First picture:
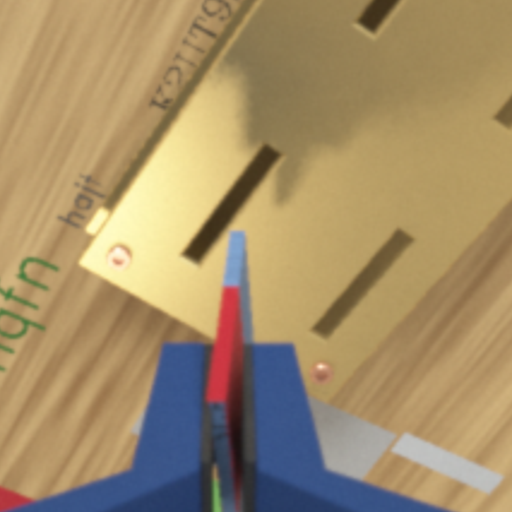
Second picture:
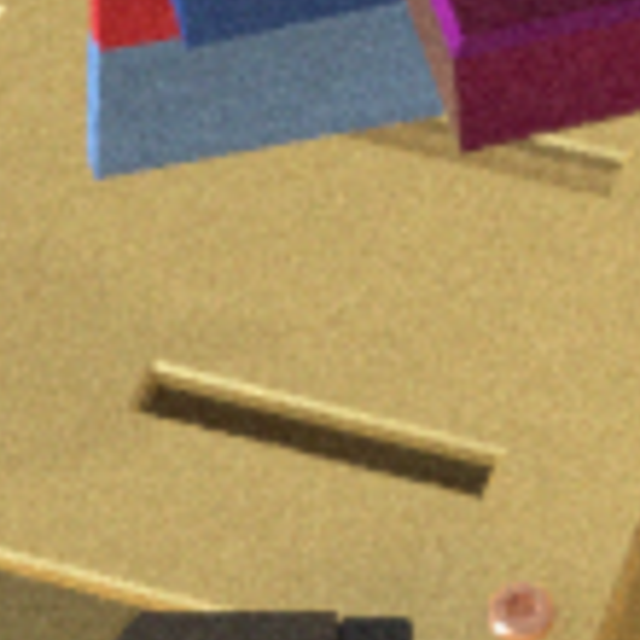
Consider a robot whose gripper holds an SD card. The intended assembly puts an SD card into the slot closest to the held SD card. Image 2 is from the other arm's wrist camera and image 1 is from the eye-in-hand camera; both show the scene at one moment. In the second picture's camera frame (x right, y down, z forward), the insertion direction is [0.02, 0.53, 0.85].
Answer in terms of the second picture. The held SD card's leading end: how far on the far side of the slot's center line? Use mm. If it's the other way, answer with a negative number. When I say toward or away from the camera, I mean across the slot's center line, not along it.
1.9
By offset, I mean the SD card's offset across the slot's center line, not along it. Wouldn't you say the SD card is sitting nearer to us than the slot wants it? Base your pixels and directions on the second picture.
No
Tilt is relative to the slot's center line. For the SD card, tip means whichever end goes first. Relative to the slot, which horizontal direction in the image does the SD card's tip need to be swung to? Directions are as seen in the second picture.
Right
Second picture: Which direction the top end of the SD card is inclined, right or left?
It is inclined to the right.
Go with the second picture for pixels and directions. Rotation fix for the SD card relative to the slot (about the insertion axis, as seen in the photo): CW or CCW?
CW
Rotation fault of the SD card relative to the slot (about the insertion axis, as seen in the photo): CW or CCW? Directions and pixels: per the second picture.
CCW
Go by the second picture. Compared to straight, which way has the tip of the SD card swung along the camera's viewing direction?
Away from the camera
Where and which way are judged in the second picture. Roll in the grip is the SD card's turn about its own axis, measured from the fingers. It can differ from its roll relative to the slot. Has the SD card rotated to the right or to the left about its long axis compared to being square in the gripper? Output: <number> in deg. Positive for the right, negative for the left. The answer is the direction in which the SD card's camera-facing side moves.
4
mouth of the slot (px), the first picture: (230,208)
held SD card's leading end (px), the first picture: (243,297)
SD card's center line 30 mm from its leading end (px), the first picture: (226,458)
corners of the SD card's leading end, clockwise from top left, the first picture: (230,230), (245,229), (255,357), (241,357)
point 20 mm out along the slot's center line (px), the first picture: (230,266)
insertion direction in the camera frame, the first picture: [0.00, -0.47, 0.88]
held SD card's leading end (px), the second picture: (276,134)
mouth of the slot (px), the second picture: (316,429)
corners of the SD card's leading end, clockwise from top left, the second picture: (86,156), (450,88), (461,113), (95,182)
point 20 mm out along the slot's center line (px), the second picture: (288,240)
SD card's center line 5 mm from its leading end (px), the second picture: (281,82)
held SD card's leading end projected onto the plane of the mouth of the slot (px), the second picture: (316,407)
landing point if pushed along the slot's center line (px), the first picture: (241,210)
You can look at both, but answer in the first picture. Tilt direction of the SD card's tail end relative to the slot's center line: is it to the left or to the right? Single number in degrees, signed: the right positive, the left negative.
-5
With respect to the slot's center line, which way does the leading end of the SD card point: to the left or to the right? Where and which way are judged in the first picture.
right
